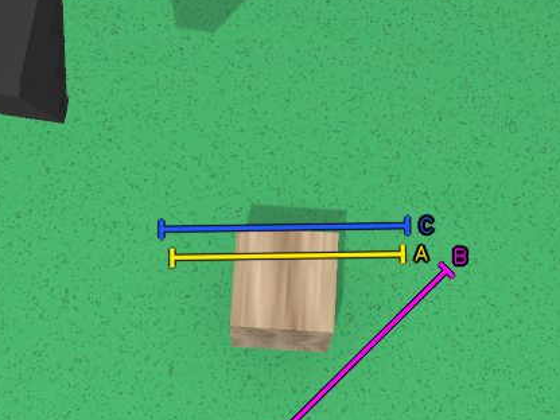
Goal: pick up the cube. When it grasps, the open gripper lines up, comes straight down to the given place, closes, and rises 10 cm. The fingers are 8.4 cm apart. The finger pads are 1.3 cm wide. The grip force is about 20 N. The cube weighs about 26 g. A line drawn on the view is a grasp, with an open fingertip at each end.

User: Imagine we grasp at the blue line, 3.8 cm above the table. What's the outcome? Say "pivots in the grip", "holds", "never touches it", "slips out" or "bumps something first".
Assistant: never touches it
